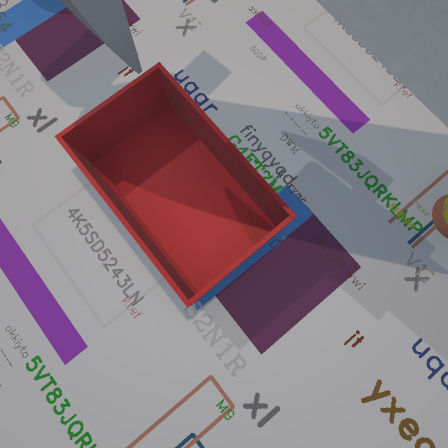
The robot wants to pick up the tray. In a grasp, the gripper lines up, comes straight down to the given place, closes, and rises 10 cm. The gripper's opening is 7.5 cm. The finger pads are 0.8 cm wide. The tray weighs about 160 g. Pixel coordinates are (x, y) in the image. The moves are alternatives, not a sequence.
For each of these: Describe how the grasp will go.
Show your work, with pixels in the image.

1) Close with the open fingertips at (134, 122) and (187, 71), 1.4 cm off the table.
Way in: a finger hits the tray at (119, 95).
Answer: A finger hits the tray on the way in.

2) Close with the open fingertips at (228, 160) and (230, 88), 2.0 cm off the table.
Way in: a finger hits the tray at (230, 141).
Answer: A finger hits the tray on the way in.
